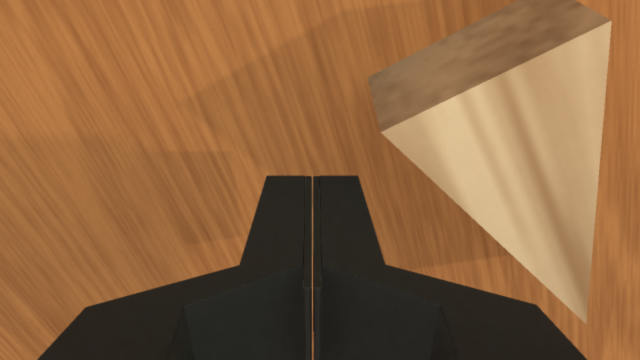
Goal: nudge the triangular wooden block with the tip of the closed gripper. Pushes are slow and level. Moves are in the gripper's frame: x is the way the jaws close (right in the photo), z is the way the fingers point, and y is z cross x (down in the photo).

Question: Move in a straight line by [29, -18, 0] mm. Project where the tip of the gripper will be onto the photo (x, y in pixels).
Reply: [497, 131]

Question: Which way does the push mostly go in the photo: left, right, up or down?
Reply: right

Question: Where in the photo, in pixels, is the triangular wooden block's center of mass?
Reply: [506, 145]

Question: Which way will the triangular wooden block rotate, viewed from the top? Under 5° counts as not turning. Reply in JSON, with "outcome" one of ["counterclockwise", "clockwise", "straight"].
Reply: {"outcome": "clockwise"}
